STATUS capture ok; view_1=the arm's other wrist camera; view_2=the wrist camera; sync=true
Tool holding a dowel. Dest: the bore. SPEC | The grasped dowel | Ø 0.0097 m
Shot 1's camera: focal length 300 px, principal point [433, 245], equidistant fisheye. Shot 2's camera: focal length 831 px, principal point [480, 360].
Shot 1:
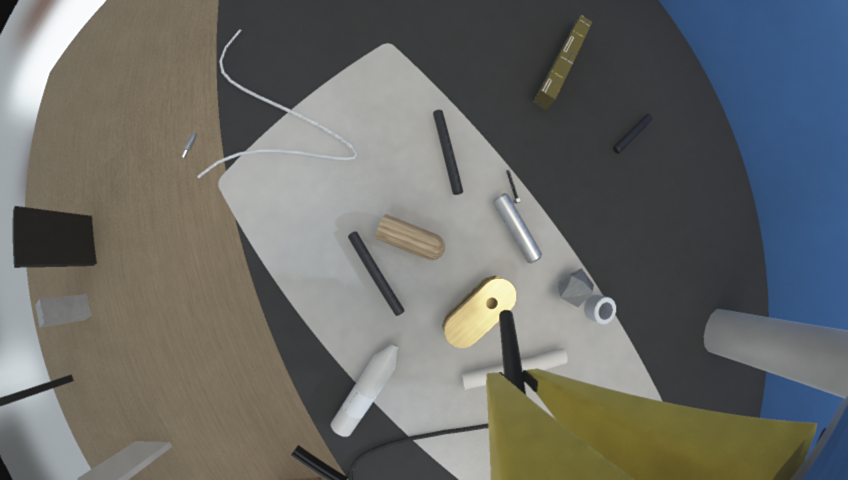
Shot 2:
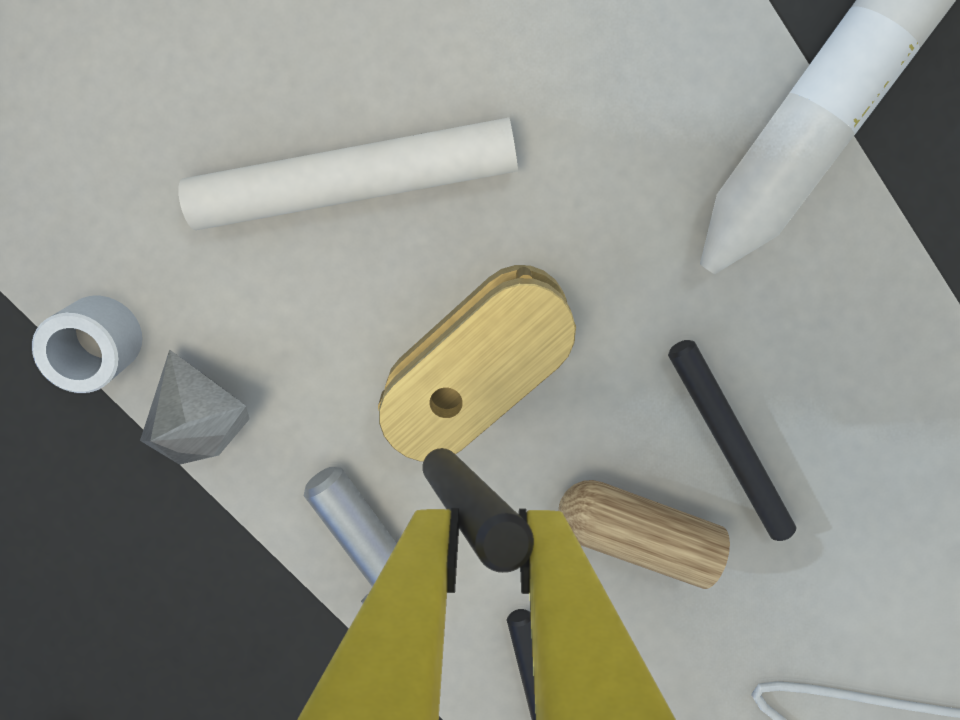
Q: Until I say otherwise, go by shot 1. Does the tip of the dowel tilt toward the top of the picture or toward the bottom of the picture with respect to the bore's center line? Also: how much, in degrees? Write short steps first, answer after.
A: Tip at [505, 314]
50 mm back along its center line: [511, 361]
If it were straight, that would be at [530, 334]
The difference has a component of 27.7 px toward the bottom of the picture
At about 1.81 px/mm, that's 27.7 / 1.81 = 15.3 mm
Its tail end leans asin(15.3 / 50) = 18° that way, so its tip points toward the top of the picture
Answer: Up, 18 degrees
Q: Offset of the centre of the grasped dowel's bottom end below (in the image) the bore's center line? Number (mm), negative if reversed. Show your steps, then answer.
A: Tip at [505, 314], bore at [492, 303]
Gap along the axis ≈ 43.8 mm
Pushed straight in, it lands at [492, 304]
Its miss has a component of 0.8 px toward the bottom of the picture
Scale that way ≈ 1.21 px/mm
Offset = 0.8 / 1.21 = 0.7 mm
Answer: 0.7
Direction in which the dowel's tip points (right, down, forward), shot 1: [0.15, -0.28, 0.95]
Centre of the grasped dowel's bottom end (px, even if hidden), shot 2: [440, 466]
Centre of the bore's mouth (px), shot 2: [446, 402]
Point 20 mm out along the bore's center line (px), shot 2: [443, 430]
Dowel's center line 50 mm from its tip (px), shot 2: [473, 505]
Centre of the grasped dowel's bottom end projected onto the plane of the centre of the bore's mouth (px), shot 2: [446, 401]
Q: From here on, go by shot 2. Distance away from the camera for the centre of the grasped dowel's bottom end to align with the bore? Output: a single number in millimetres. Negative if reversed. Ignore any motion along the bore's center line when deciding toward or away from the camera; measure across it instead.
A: 0.6
